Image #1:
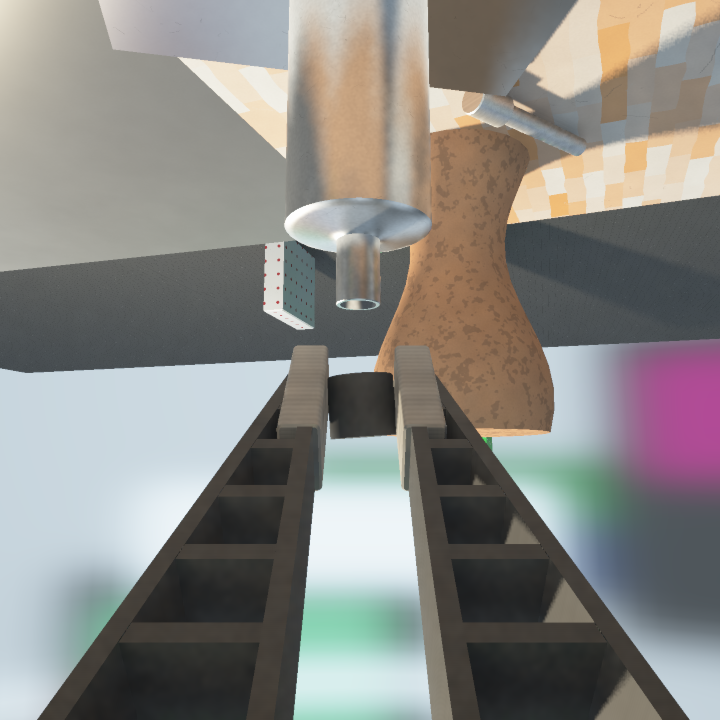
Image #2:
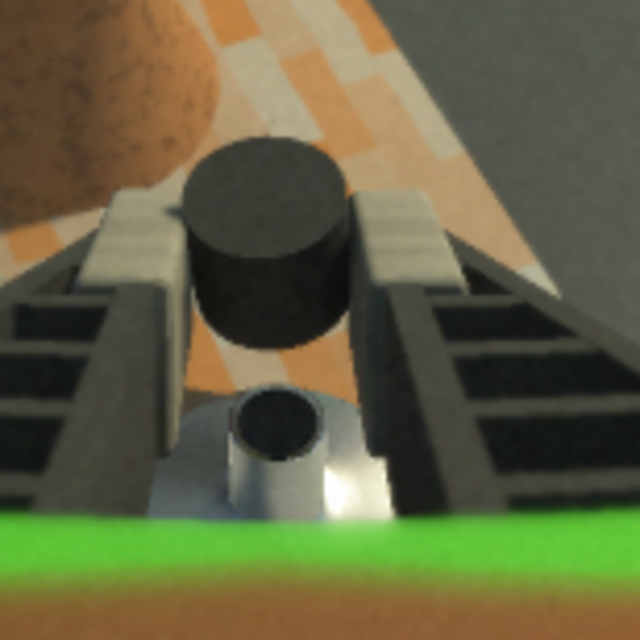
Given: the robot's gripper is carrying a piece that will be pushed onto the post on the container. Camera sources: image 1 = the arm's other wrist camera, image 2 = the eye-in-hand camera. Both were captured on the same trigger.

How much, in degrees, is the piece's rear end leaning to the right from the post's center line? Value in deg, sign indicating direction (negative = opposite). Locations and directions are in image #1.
+4.0
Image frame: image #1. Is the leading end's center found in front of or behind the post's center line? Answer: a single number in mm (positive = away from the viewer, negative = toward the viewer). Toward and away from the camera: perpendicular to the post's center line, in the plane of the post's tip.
+5.3
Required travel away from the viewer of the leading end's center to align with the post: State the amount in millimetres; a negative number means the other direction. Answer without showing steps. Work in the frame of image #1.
-5.3
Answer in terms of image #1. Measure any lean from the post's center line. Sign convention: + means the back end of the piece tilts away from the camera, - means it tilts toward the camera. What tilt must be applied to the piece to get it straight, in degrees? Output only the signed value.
-1.7
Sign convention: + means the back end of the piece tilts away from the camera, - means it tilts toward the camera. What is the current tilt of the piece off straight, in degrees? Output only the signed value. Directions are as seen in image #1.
+1.7
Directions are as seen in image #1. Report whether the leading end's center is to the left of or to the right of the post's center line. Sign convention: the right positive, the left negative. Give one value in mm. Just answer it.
+0.4
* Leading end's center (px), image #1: (359, 376)
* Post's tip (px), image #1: (358, 304)
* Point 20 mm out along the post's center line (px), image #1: (358, 389)
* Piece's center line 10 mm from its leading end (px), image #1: (362, 417)
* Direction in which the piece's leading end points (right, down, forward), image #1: [-0.07, -0.99, 0.14]
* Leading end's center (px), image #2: (274, 291)
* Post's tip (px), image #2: (277, 421)
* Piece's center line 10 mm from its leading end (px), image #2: (267, 226)
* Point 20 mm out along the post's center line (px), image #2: (278, 309)
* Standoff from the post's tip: 16.1 mm
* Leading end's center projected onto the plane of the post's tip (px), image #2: (274, 381)
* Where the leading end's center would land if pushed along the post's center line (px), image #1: (359, 310)
